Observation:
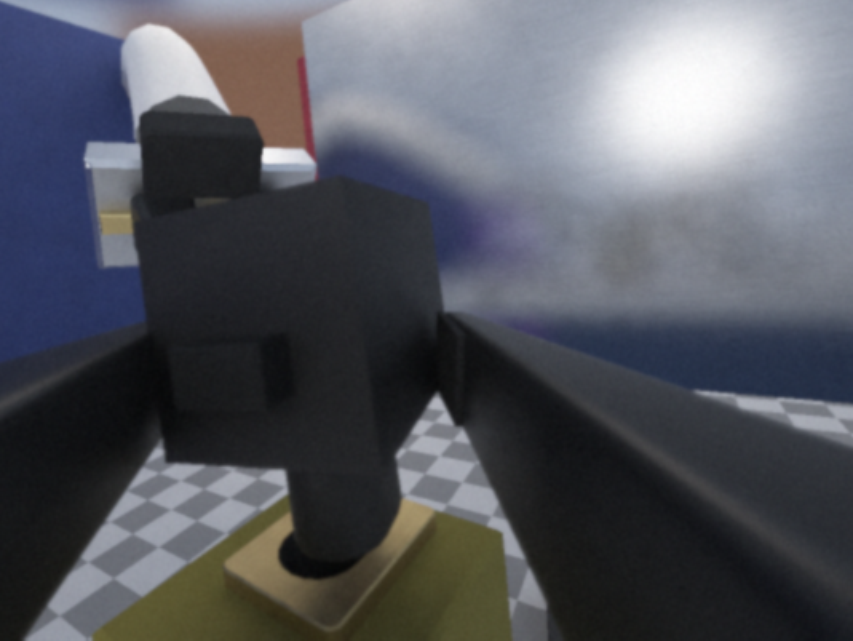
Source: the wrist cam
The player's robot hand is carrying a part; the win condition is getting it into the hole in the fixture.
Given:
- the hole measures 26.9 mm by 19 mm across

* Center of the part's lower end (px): (351, 519)
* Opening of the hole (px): (334, 535)
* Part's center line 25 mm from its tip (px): (333, 394)
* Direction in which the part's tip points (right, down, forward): [0.14, 0.99, -0.01]
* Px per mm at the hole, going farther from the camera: 3.0
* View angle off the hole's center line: 56 deg
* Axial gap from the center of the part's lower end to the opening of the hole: 9 mm
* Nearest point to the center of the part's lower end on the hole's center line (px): (330, 497)
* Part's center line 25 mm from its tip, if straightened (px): (338, 396)
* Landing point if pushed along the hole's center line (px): (355, 561)
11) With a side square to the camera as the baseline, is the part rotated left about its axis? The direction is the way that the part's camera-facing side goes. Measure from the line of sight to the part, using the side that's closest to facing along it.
Yes
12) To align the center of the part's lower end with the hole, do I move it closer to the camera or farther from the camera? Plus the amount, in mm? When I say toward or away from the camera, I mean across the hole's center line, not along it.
9 mm farther
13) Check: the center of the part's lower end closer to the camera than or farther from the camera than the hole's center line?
Closer
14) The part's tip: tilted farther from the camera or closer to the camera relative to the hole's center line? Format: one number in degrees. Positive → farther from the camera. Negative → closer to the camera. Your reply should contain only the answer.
-3
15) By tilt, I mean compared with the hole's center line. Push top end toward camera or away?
toward
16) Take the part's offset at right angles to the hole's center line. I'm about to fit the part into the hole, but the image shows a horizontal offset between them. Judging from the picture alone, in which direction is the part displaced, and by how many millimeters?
Right, 4 mm.
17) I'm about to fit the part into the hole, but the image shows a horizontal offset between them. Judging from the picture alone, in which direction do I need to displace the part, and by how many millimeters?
Left, 4 mm.
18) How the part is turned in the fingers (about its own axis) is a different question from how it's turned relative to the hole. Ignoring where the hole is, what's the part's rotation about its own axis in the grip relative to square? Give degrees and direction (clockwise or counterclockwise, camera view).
23° clockwise
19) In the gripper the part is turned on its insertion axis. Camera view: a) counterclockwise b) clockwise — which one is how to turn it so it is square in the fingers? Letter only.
a
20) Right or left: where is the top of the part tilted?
left
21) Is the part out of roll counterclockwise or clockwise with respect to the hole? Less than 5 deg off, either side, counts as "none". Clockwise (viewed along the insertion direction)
Counterclockwise
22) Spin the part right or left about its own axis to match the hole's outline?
Left
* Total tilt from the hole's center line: 4 deg
